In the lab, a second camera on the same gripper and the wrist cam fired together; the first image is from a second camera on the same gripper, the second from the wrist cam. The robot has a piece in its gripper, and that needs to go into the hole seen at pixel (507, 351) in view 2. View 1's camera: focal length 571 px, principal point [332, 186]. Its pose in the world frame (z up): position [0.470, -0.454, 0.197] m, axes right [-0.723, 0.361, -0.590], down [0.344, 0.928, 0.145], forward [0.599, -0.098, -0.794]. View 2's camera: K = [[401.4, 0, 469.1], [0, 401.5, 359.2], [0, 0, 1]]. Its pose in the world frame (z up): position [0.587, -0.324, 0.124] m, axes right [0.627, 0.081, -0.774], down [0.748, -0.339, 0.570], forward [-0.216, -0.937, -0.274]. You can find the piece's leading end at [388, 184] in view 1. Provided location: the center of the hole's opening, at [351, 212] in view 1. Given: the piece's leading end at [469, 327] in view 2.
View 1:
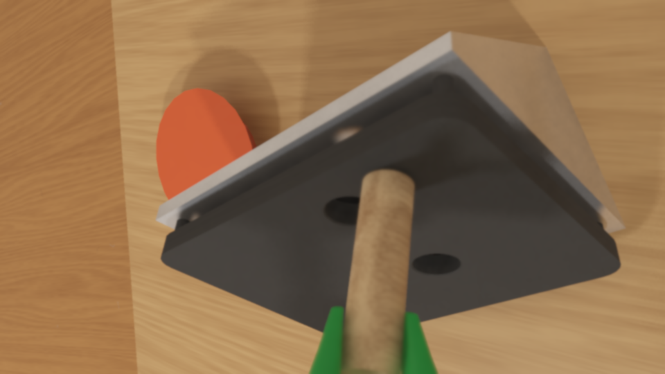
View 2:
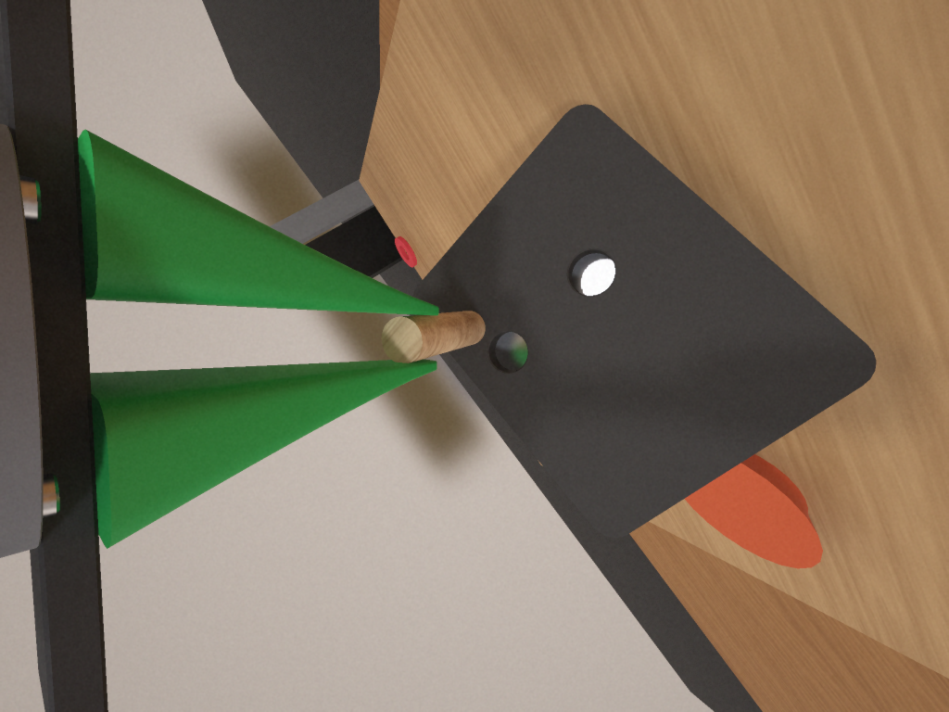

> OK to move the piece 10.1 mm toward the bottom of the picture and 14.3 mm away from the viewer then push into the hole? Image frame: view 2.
No. That move goes the wrong way. Swing the piece's rear end 4.1° toward the top of the picture, pivoting on its tip. Shift the piece 10.1 mm toward the bottom of the picture and 14.3 mm toward the viewer. Then guide it straight in.
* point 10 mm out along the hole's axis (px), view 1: [350, 244]
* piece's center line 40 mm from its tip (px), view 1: [372, 340]
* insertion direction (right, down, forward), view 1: [0.07, -0.83, 0.56]
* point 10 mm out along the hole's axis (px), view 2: [498, 353]
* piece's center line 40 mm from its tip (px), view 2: [416, 337]
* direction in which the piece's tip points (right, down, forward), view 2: [0.38, -0.14, 0.91]
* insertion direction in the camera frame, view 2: [0.40, -0.07, 0.91]
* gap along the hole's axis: 0.6 mm
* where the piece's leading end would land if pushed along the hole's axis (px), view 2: [469, 327]
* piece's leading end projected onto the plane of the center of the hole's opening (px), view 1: [388, 182]

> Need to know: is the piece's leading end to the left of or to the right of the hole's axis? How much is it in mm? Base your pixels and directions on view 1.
right, 9.2 mm

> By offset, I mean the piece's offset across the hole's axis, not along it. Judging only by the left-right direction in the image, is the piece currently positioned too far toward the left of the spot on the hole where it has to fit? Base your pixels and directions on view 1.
No
